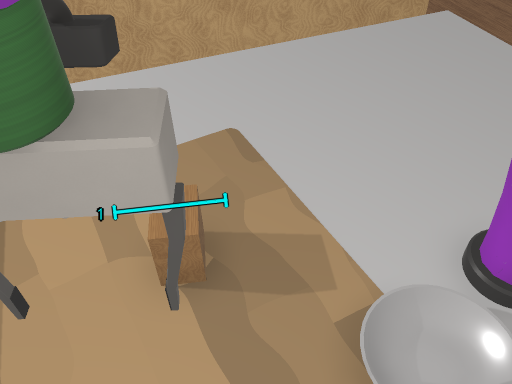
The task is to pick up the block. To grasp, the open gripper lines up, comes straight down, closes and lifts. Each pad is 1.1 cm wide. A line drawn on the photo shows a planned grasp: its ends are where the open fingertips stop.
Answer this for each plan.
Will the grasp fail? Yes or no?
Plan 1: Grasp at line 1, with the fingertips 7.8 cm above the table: Yes
